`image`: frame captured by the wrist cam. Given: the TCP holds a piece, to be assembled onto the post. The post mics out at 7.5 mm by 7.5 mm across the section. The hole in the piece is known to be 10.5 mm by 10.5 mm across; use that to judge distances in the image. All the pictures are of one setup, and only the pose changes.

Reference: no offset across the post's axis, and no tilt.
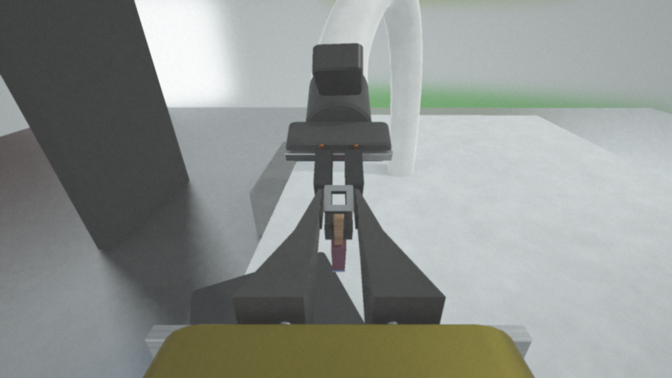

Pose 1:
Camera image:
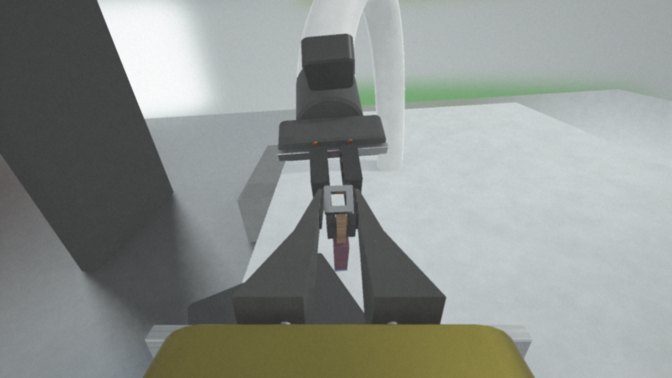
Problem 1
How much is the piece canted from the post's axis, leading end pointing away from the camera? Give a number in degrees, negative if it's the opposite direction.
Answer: 2.9
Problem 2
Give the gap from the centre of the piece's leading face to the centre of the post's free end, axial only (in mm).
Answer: 13.3

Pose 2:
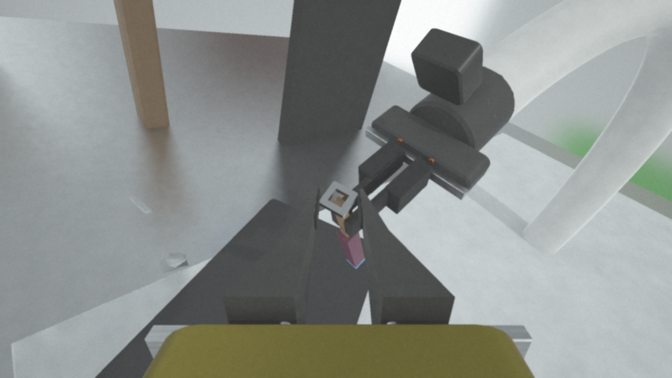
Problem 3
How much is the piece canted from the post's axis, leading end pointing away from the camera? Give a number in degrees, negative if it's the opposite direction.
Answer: 2.2
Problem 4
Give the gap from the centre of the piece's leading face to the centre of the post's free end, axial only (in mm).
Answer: 4.7

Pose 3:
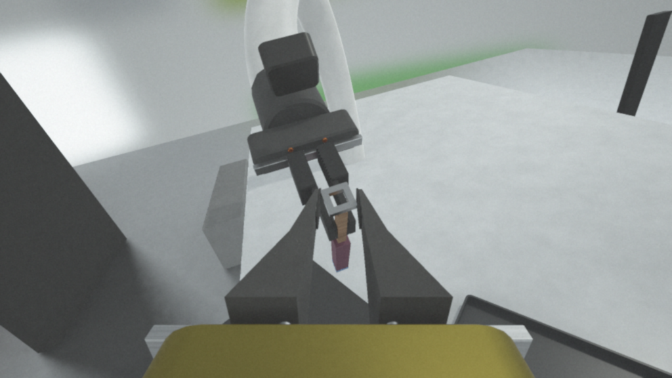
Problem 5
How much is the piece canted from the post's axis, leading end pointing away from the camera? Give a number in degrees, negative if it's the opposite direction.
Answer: 0.0
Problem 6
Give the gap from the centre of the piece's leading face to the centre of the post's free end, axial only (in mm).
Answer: 10.3

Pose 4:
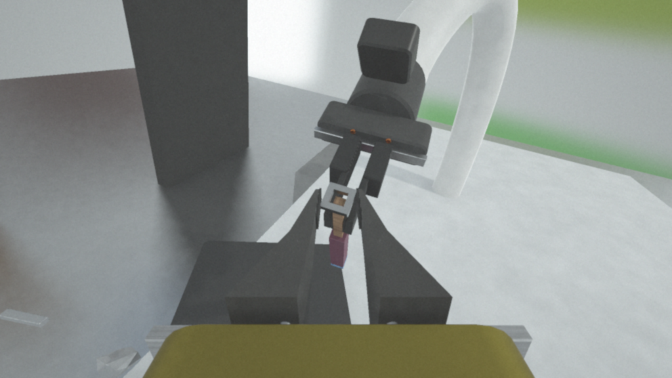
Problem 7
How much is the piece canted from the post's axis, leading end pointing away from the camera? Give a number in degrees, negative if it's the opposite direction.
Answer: 0.1
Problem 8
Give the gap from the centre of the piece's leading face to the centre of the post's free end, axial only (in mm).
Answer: 0.2

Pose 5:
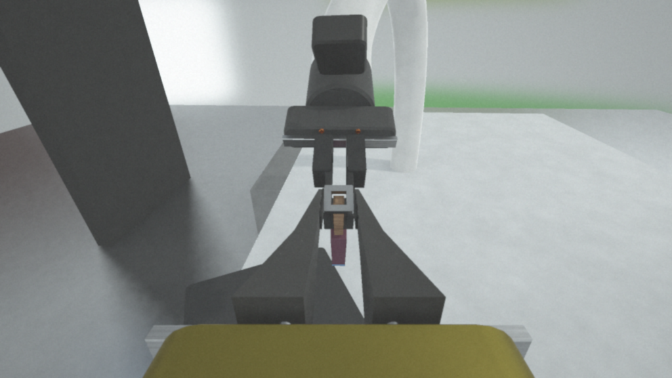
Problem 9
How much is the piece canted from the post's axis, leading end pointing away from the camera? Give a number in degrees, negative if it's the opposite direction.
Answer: 0.0
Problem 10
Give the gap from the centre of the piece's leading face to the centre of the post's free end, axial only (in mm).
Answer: 0.6

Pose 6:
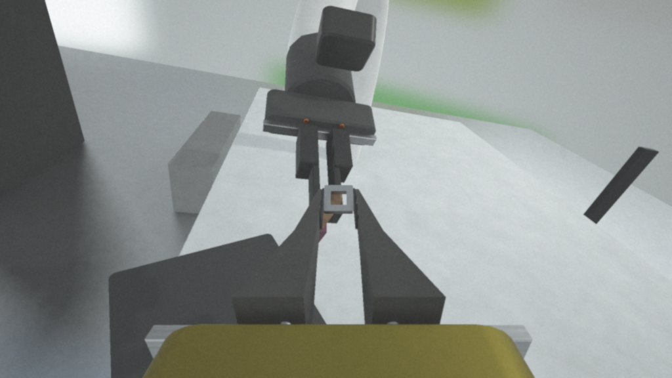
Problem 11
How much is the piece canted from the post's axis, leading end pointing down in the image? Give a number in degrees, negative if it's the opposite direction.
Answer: 2.9
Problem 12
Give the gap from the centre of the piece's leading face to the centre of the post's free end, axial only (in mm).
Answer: 3.1

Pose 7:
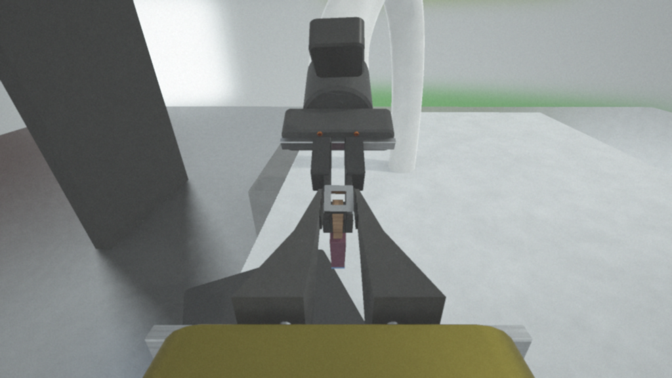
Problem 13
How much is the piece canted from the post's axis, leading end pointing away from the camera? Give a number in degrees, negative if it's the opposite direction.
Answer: 0.8
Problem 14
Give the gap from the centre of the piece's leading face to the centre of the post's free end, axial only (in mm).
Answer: 0.7
